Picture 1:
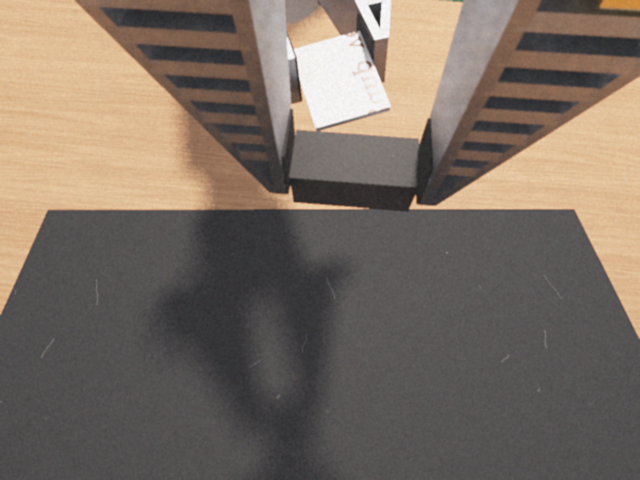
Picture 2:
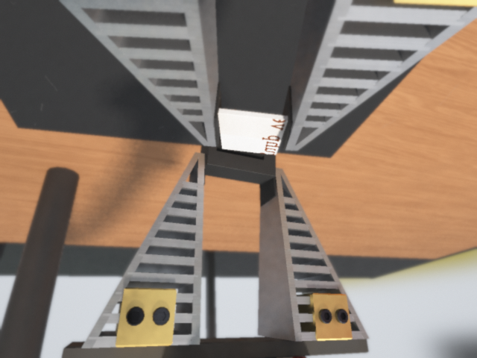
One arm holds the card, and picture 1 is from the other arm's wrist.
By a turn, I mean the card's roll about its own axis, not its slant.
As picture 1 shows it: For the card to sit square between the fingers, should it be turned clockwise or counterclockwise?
clockwise
